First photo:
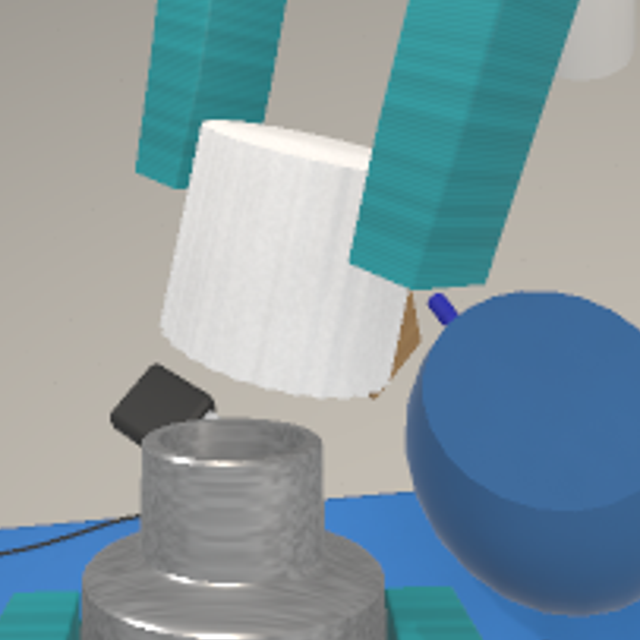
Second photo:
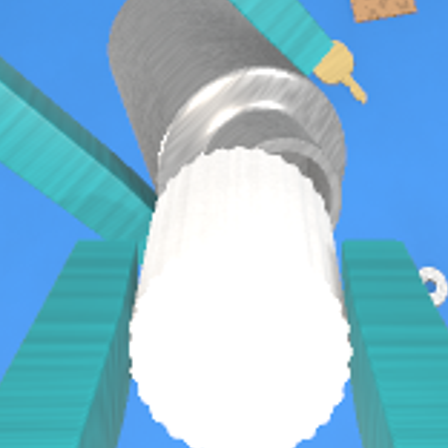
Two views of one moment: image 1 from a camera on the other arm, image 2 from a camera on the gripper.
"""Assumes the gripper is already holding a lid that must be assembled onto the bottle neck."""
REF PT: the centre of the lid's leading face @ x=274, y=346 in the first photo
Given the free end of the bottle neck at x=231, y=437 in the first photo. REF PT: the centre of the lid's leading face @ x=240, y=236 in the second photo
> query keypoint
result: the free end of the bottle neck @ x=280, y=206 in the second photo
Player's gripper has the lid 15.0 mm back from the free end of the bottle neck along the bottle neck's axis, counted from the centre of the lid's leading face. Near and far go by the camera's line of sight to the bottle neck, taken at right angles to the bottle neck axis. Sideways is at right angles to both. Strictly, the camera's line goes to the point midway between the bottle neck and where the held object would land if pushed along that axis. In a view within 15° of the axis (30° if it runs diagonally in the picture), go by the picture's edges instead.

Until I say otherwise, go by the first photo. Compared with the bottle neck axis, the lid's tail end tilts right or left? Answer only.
right
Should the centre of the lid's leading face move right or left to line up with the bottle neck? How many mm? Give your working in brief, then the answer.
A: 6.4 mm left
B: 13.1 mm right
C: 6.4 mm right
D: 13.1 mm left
Leading end at x=274, y=346, bottle neck at x=231, y=437
Gap along the axis ≈ 15.0 mm
Pushed straight on, it lands at x=276, y=458
Its miss has a component of 44.0 px right
Scale that way ≈ 6.84 px/mm
Offset = 44.0 / 6.84 = 6.4 mm
Answer: A
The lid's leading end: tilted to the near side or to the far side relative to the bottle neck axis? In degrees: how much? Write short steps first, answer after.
If it were straight, the lid would be seen about 82° from end-on
It's seen about 72° from end-on
Its tail end leans 82 - 72 = 10° to the near side, so its leading end points to the far side
Answer: far side, 10 degrees
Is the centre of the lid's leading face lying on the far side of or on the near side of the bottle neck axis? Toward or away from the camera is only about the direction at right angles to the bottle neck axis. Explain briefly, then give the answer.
The first photo: leading end at x=274, y=346, bottle neck at x=231, y=437
The second photo: leading end at x=240, y=236, bottle neck at x=280, y=206
Let g be the gap along the axis, d the offset away from the first photo's camera, and s the offset to the right in the first photo
s ≈ 6.4 mm
In the first photo it looks 12.0 mm out along the axis: 0.97 g + 0.23 d = 12.0
In the second photo it looks -0.2 mm out along the axis: 0.54 g + 0.82 d + 0.19 s = -0.2
Solving: g = 15.1 mm, d = -11.7 mm
Answer: near side
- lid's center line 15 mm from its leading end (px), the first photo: x=295, y=243
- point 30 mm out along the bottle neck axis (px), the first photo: x=229, y=236
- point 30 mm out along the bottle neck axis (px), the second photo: x=337, y=295
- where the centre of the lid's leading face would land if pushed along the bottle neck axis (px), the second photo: x=220, y=196
